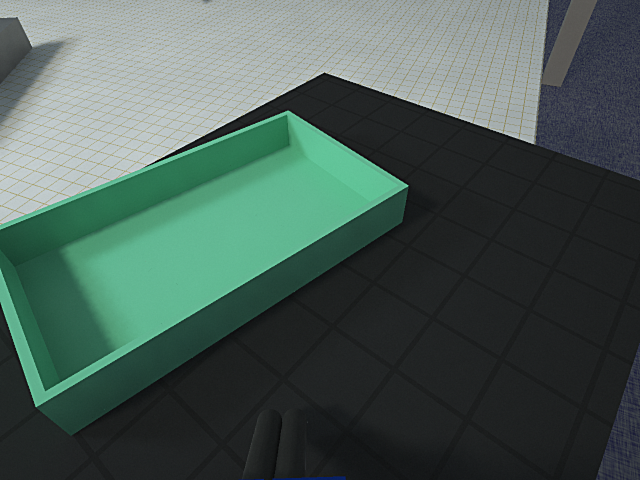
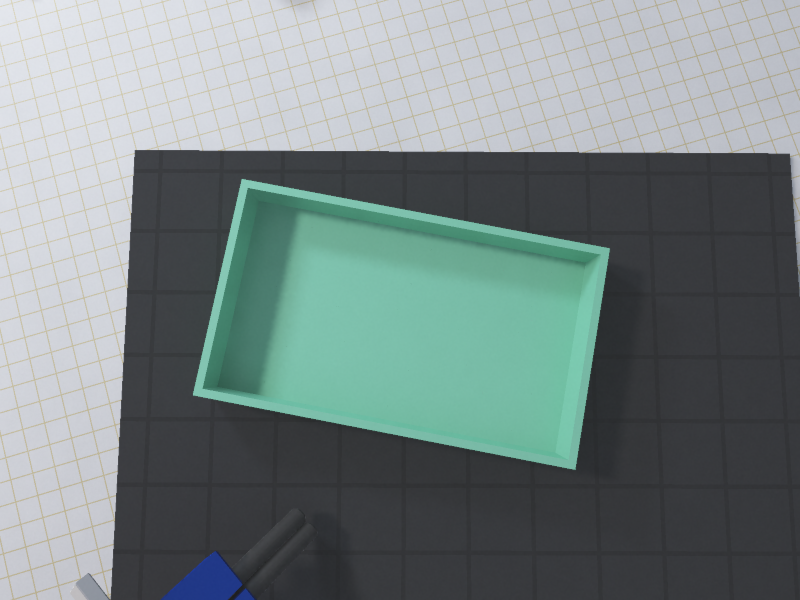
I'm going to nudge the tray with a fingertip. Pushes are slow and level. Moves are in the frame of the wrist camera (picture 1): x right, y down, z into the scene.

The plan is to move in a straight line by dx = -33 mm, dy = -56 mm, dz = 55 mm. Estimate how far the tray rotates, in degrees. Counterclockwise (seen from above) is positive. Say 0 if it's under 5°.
0

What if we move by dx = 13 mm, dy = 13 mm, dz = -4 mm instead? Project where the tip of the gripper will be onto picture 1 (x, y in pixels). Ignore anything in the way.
[316, 460]

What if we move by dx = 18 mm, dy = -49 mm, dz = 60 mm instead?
[327, 274]

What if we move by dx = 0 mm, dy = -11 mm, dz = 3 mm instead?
[283, 387]

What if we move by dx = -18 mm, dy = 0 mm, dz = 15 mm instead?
[242, 404]
